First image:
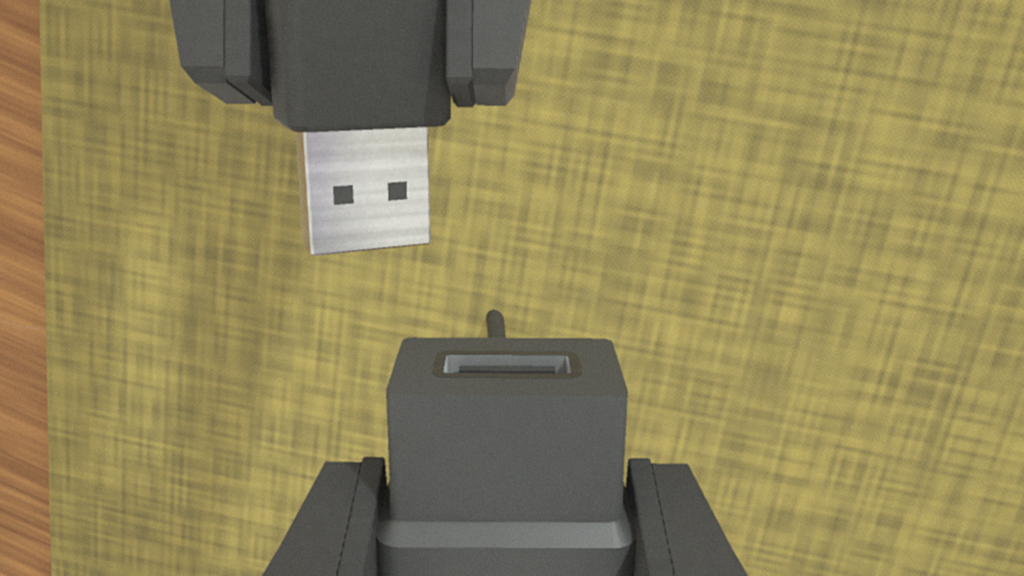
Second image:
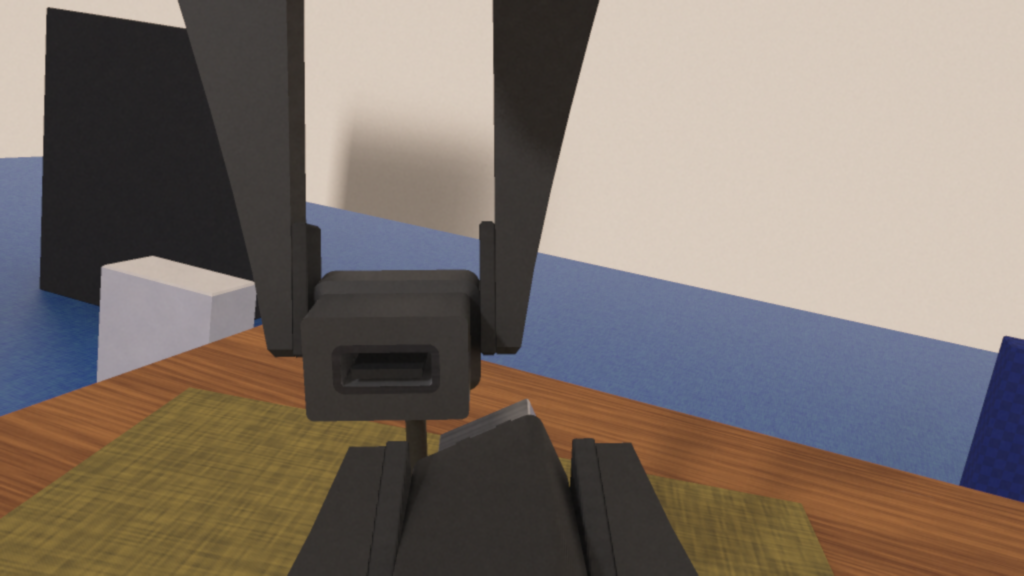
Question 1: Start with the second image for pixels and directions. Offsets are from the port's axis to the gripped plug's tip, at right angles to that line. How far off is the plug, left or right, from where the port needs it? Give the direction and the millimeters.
14.6 mm right
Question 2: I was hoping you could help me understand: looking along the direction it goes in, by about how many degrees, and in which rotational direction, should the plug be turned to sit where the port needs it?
23° clockwise
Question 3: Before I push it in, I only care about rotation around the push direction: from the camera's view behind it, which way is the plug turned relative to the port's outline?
Counterclockwise
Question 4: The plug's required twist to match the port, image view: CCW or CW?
CW
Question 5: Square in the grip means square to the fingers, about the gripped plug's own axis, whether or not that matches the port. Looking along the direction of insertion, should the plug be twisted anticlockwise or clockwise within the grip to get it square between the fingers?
clockwise
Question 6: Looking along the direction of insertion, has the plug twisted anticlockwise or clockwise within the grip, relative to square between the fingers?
anticlockwise
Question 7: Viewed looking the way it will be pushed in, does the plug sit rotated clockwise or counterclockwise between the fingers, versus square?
counterclockwise
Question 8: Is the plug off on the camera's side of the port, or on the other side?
the other side
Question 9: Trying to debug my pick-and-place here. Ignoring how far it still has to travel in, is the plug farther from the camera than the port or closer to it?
Farther
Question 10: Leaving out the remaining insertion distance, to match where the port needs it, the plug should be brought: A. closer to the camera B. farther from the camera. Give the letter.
A
